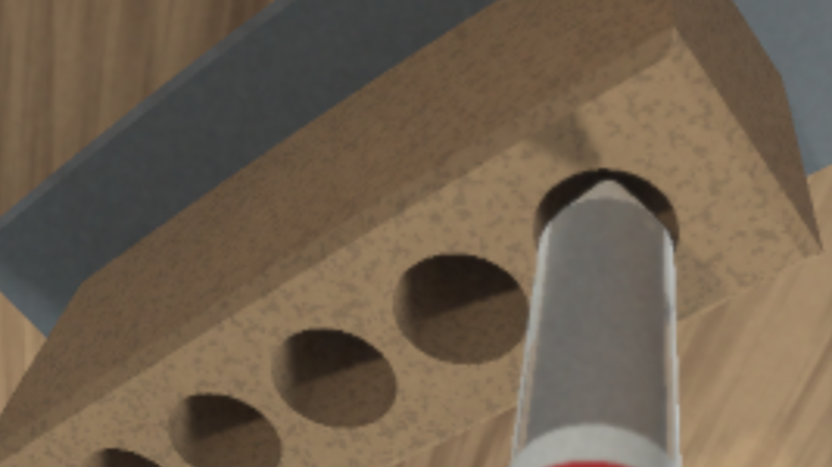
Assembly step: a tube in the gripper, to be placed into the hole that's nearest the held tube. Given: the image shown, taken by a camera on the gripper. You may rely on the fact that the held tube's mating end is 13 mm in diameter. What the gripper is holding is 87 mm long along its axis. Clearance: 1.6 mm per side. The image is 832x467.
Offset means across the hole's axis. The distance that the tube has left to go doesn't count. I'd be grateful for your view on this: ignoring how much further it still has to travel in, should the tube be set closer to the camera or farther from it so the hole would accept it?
farther
